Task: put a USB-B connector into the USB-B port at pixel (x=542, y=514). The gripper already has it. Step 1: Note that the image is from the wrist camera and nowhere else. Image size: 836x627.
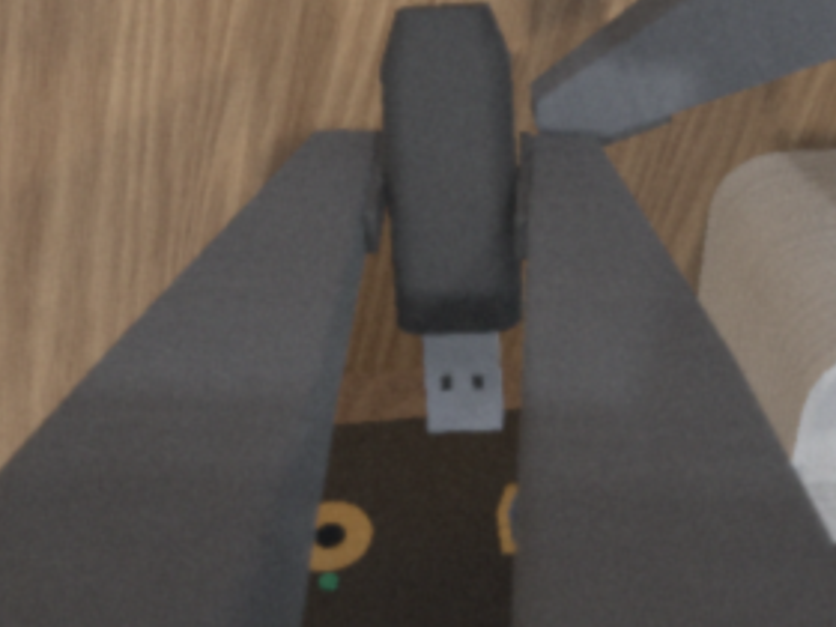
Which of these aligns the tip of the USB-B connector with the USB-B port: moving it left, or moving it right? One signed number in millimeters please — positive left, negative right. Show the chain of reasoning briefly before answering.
Tip at (467, 418), USB-B port at (542, 514)
Gap along the axis ≈ 16.4 mm
Pushed straight in, it lands at (470, 519)
Its miss has a component of 71.7 px left
Scale that way ≈ 8.3 px/mm
Offset = 71.7 / 8.3 = 8.6 mm
So: -8.6
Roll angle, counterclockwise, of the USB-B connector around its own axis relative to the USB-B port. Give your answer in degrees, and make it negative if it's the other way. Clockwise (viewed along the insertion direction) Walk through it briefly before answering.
Across its tip, its midline runs from (432, 419) to (503, 417)
Matched to the USB-B port, that would run from (432, 421) to (502, 415)
So it's rolled about 9° clockwise
So: -9
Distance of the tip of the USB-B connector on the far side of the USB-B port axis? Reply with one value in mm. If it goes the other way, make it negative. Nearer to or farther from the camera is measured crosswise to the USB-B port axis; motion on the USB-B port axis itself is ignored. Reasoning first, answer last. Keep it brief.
Tip at (467, 418), USB-B port at (542, 514)
Gap along the axis ≈ 16.4 mm
Pushed straight in, it lands at (470, 519)
Its miss has a component of 3.8 px closer to the camera
Scale that way ≈ 6.72 px/mm
Offset = 3.8 / 6.72 = 0.6 mm
So: -0.6
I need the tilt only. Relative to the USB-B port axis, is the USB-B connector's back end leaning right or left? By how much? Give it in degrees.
left, 3°
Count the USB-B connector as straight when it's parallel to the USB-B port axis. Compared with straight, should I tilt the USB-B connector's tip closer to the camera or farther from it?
Farther from the camera.
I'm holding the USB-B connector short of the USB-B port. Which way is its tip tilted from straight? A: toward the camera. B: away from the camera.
A
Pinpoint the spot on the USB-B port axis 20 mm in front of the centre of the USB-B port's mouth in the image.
(544, 390)
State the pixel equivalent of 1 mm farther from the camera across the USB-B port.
6.7
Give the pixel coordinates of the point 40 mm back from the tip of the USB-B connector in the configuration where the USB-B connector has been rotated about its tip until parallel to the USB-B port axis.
(460, 113)
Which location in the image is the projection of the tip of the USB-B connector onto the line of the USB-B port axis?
(543, 414)
